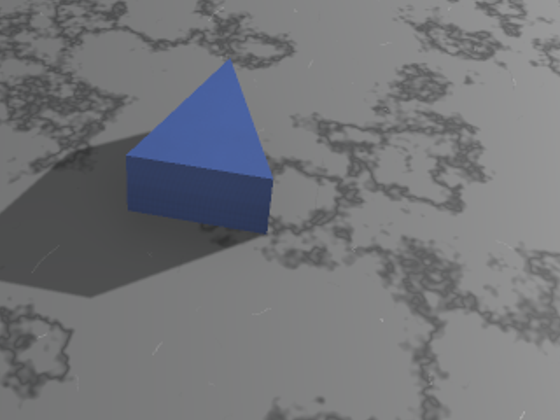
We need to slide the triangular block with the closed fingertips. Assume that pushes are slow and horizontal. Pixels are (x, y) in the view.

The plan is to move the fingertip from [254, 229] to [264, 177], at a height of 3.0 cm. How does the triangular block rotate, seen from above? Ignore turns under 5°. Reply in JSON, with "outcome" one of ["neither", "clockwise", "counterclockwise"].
{"outcome": "counterclockwise"}
